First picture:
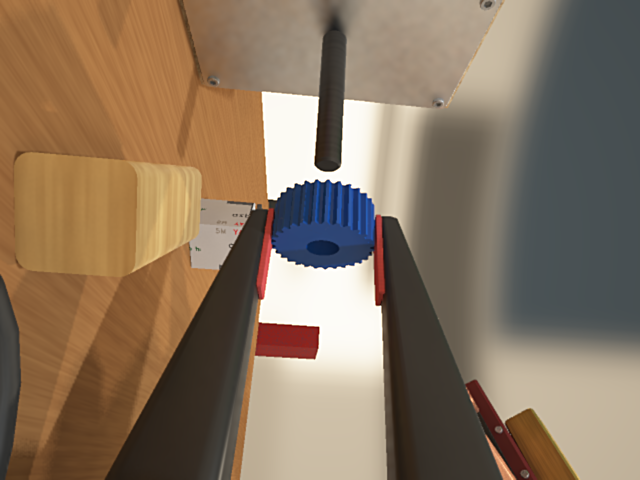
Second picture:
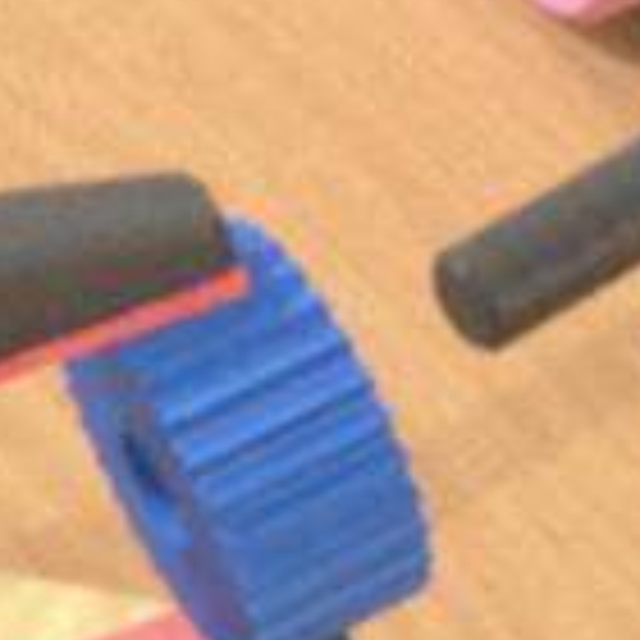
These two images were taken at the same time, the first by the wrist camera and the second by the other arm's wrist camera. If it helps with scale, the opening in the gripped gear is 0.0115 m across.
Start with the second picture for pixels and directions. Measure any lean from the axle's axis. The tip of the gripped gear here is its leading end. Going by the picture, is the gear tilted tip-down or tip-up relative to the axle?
tip-down
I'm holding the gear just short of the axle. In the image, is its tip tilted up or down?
Down
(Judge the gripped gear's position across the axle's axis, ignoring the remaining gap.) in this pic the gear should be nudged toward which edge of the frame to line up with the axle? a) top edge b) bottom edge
a
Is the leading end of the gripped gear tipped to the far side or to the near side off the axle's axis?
Near side
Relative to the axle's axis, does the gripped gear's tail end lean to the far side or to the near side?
Far side
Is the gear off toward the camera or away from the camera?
toward the camera
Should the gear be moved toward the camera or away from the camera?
away from the camera
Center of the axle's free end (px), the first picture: (327, 166)
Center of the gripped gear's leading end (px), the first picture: (325, 208)
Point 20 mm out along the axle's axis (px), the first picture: (324, 215)
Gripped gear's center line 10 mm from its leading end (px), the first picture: (323, 232)
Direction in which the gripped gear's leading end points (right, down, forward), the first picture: [0.05, -0.88, 0.48]
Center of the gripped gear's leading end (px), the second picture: (326, 407)
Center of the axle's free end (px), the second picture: (460, 307)
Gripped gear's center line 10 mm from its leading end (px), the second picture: (220, 459)
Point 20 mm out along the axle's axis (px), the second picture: (271, 417)
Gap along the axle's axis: 16 mm
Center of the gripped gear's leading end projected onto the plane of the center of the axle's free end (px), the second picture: (476, 318)
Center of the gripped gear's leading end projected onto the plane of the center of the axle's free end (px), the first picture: (327, 170)
